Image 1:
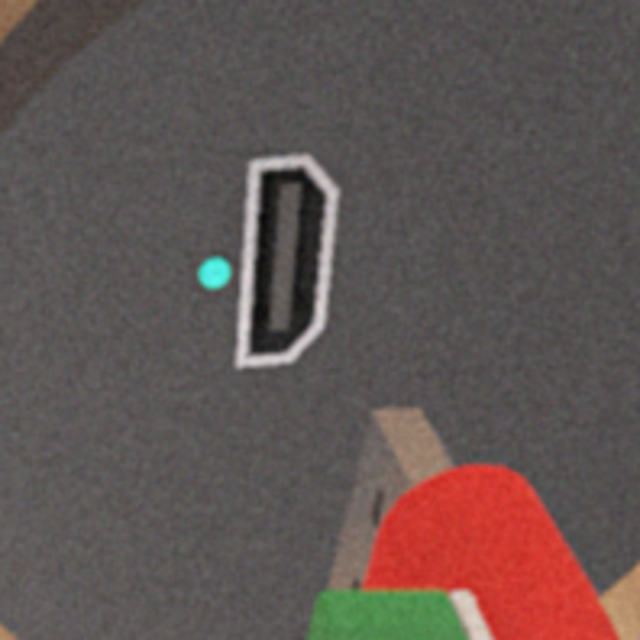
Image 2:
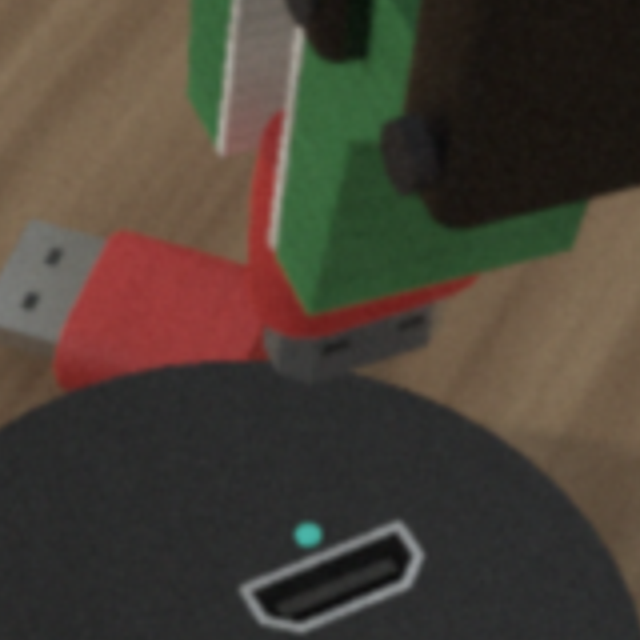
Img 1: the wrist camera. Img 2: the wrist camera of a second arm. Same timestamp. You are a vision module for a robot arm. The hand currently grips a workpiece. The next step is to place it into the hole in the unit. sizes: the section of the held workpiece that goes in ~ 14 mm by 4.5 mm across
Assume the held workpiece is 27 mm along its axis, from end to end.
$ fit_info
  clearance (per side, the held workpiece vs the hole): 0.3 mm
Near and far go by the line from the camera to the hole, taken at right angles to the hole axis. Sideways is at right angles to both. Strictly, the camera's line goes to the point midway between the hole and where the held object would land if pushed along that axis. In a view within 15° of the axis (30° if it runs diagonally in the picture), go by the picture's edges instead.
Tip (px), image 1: (382, 508)
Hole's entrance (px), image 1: (286, 264)
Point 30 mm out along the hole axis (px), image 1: (371, 488)
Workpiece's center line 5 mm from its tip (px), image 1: (406, 558)
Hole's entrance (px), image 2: (337, 581)
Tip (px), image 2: (358, 344)
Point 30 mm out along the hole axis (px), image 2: (355, 361)
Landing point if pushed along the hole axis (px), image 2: (338, 583)
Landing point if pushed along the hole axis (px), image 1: (288, 264)

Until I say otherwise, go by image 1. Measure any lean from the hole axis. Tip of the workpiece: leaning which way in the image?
Left

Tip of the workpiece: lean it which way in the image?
Right

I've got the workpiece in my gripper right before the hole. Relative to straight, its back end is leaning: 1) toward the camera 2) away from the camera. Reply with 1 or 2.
2

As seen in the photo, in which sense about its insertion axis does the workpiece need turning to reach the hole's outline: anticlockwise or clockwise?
anticlockwise

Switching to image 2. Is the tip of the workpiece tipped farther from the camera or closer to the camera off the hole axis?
Farther

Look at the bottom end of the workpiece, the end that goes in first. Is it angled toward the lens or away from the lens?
away
